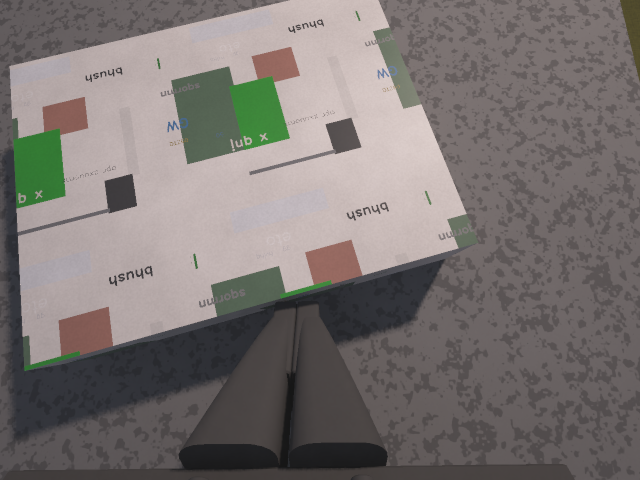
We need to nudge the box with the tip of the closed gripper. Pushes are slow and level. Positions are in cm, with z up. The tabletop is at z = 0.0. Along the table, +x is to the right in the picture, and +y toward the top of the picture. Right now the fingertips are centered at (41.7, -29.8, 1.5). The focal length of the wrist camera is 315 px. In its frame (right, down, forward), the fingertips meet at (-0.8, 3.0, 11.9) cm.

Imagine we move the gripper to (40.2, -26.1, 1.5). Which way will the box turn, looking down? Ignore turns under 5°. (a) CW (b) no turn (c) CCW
b
